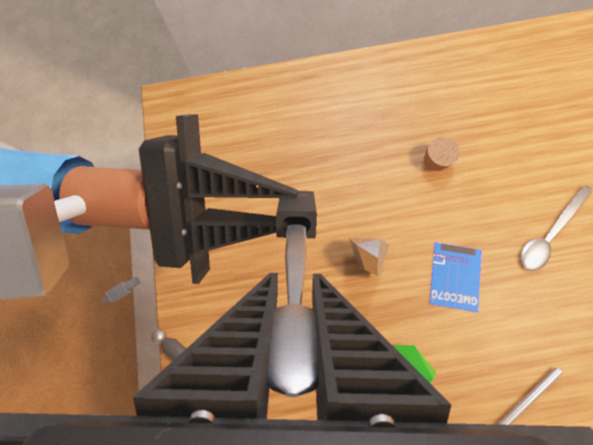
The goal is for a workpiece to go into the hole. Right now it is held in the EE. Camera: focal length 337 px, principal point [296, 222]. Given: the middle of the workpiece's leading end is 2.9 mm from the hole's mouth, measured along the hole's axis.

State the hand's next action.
It's lined up and straight, so guide it straight in.
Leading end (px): [296, 226]
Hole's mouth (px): [296, 224]
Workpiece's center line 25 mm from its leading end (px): [296, 243]
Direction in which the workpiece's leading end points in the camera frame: [0.01, -0.35, 0.94]
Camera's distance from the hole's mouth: 21.1 cm
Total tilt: 0.0 deg
